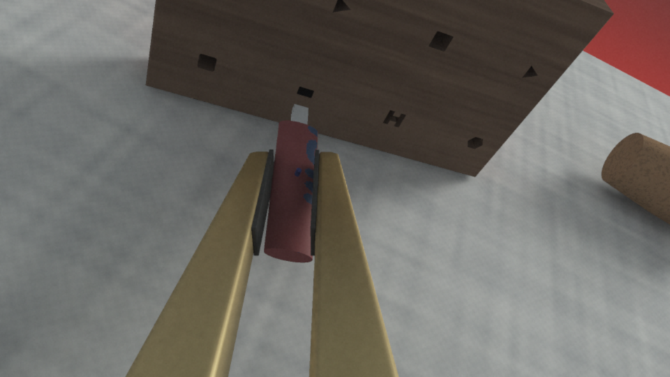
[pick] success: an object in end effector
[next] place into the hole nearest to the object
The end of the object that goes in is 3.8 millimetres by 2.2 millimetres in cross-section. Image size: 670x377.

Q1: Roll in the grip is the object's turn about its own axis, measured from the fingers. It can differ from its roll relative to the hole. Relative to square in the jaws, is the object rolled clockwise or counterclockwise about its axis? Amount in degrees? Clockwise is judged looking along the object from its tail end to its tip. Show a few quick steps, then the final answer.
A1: Across its tip, its midline runs from [293, 106] to [307, 110]
Square in the fingers, that would run from [292, 108] to [307, 109]
So it's rolled about 19° clockwise
=> 19° clockwise
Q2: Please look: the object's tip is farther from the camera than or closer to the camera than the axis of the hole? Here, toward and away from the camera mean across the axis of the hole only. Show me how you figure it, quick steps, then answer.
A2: Tip at [300, 108], hole at [305, 92]
Gap along the axis ≈ 10.6 mm
Pushed straight in, it lands at [301, 84]
Its miss has a component of 7.7 px closer to the camera
Scale that way ≈ 2.94 px/mm
Offset = 7.7 / 2.94 = 2.6 mm
=> closer
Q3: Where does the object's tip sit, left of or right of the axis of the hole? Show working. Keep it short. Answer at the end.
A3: Tip at [300, 108], hole at [305, 92]
Gap along the axis ≈ 10.6 mm
Pushed straight in, it lands at [301, 84]
Its miss has a component of 4.1 px left
Scale that way ≈ 3.63 px/mm
Offset = 4.1 / 3.63 = 1.1 mm
=> left
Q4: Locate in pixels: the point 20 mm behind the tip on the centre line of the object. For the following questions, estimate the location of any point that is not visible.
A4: [295, 164]
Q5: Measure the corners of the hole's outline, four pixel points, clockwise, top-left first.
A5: [299, 86], [314, 90], [311, 98], [296, 93]
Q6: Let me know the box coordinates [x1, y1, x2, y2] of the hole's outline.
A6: [296, 86, 314, 98]
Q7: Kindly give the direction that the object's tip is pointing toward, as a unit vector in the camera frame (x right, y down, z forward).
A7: [0.01, -0.76, 0.65]
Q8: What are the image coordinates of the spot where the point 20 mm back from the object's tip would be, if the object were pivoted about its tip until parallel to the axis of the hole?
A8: [296, 163]
